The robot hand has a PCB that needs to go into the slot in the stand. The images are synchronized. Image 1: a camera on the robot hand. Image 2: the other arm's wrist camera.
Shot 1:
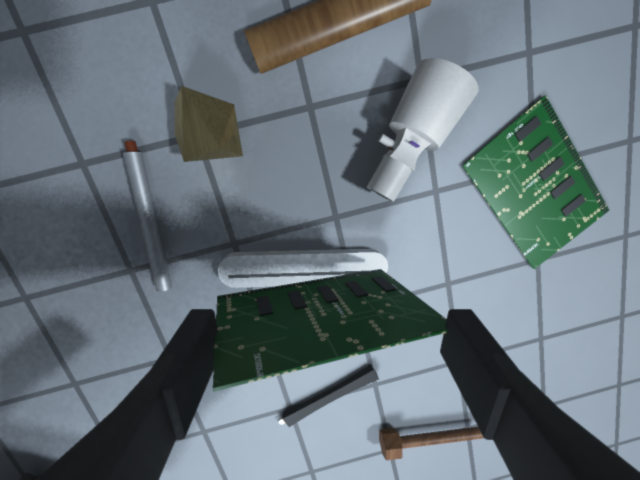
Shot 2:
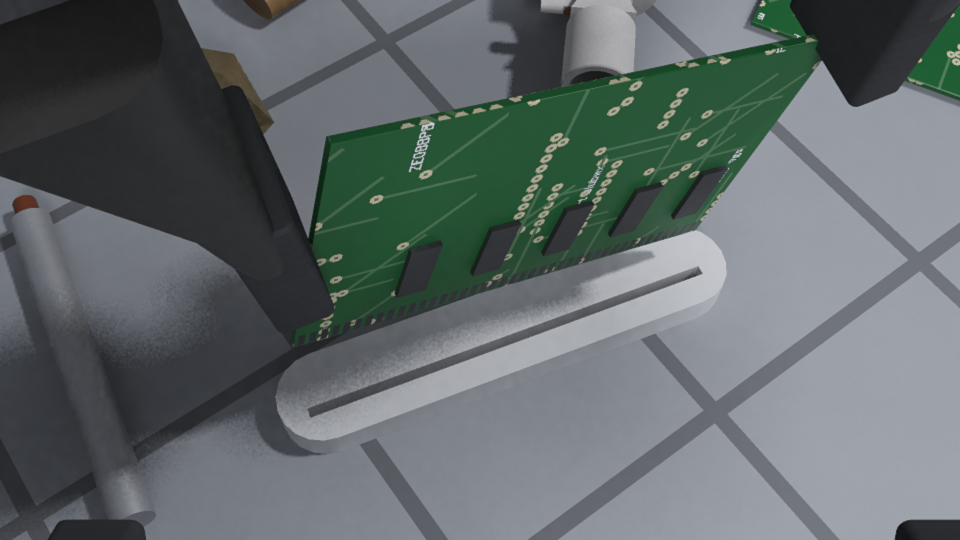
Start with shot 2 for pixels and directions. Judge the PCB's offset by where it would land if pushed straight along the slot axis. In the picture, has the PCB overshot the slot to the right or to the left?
It has overshot to the left.
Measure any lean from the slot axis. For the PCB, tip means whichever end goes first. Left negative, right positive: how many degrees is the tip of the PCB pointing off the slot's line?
-12°
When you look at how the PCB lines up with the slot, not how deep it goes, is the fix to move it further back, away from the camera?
No
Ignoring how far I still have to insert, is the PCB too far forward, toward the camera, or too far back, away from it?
It's too far back.
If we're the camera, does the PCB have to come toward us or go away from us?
toward us
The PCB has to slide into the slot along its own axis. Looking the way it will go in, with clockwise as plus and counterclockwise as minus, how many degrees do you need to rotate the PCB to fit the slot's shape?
+2°
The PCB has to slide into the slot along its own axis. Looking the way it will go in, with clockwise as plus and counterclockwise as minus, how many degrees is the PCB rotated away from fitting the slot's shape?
-2°
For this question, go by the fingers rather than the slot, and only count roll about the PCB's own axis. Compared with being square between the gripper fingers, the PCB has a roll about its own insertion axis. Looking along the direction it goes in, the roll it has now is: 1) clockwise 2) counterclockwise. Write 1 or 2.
2
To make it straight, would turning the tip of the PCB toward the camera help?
No
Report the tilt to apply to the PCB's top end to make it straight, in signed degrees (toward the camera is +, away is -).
+3°
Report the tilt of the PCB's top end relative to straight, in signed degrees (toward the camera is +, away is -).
-3°
